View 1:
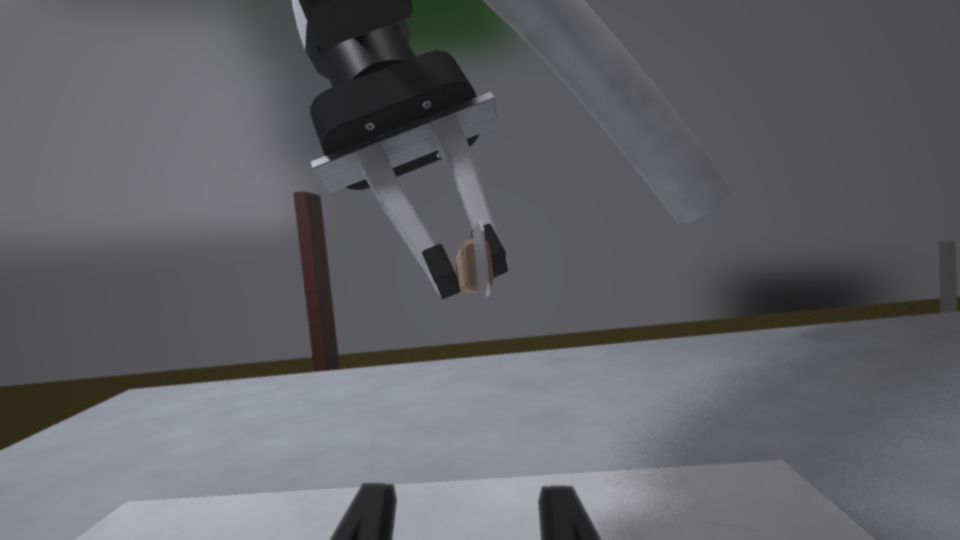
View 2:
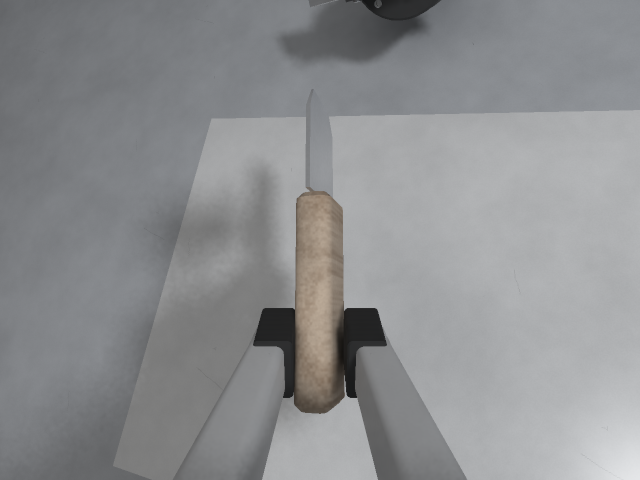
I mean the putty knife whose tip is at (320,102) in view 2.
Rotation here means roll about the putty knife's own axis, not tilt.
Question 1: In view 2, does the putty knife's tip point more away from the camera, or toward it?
away

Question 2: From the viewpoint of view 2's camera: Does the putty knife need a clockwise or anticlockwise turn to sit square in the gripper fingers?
clockwise
